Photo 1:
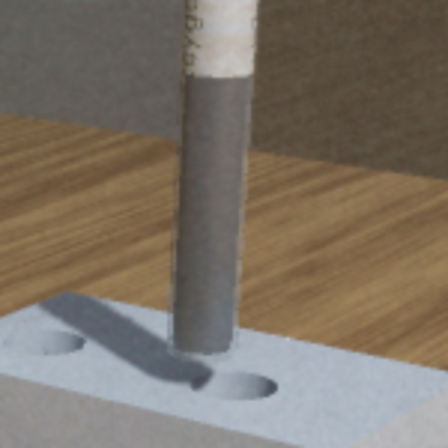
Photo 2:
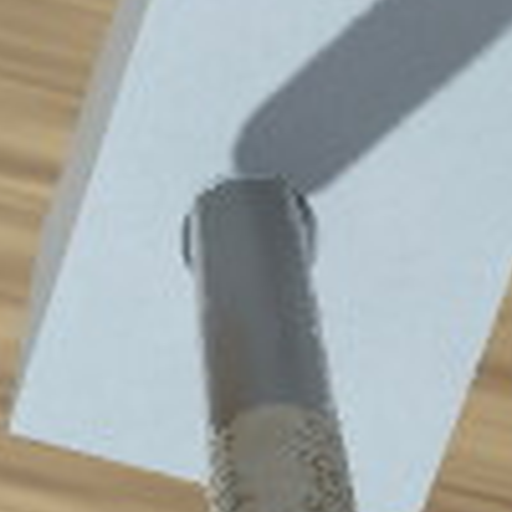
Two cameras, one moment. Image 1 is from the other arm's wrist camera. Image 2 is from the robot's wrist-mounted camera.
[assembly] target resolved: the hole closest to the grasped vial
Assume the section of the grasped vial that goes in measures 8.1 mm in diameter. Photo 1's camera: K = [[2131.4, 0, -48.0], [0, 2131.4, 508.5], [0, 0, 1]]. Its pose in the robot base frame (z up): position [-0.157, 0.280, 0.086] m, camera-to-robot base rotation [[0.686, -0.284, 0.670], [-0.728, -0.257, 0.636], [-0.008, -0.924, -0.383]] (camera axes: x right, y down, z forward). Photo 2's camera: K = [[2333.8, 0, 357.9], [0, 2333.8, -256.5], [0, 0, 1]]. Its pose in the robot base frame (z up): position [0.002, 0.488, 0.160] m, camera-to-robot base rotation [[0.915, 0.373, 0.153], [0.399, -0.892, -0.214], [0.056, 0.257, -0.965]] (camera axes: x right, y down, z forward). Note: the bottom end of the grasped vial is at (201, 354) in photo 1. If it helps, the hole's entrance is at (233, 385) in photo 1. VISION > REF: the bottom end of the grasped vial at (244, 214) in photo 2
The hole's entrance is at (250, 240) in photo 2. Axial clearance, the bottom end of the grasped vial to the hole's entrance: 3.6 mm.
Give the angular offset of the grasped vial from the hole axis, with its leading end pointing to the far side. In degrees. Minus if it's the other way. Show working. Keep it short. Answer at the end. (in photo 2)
If it were straight, the grasped vial would be seen about 26° from end-on
It's seen about 27° from end-on
Its rear end leans 27 - 26 = 1° to the far side, so its leading end points to the near side
Final answer: -1
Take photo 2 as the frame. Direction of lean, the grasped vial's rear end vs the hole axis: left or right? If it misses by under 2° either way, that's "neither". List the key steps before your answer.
Leading end at (244, 214)
30 mm back along its center line: (274, 444)
If it were straight, that would be at (248, 444)
The difference has a component of 25.1 px right
At about 16.99 px/mm, that's 25.1 / 16.99 = 1.5 mm
Its rear end leans asin(1.5 / 30) = 3° that way, so its leading end points left
Final answer: right
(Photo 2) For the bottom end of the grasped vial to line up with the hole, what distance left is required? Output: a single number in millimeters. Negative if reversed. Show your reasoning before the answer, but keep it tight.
Leading end at (244, 214), hole at (250, 240)
Gap along the axis ≈ 3.6 mm
Pushed straight in, it lands at (243, 192)
Its miss has a component of 5.7 px left
Scale that way ≈ 13.72 px/mm
Offset = 5.7 / 13.72 = 0.4 mm
Final answer: -0.4
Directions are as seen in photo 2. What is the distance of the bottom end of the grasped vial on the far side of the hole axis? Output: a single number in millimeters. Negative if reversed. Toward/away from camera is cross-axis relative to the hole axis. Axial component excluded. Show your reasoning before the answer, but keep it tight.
Photo 2: leading end at (244, 214), hole at (250, 240)
Photo 1: leading end at (201, 354), hole at (233, 385)
Let g be the gap along the axis, d the offset away from photo 2's camera, and s the offset to the right in photo 2
s ≈ -0.4 mm
In photo 2 it looks -1.8 mm out along the axis: 0.45 g + 0.89 d = -1.8
In photo 1 it looks 3.5 mm out along the axis: 0.94 g - 0.07 d + 0.32 s = 3.5
Solving: g = 3.6 mm, d = -3.8 mm
Final answer: -3.8
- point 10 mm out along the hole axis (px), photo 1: (237, 302)
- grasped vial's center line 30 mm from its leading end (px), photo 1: (215, 92)
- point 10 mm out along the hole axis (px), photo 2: (252, 307)
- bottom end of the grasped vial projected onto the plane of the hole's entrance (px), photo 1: (200, 383)
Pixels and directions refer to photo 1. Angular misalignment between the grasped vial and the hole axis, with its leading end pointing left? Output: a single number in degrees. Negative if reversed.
1
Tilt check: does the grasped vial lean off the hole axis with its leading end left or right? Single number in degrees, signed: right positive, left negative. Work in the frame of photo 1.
-1
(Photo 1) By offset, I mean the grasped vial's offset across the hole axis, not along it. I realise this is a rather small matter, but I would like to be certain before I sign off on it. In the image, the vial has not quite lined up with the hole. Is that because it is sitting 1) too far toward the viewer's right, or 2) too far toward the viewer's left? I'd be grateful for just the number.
2
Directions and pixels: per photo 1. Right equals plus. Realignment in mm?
3.9 mm
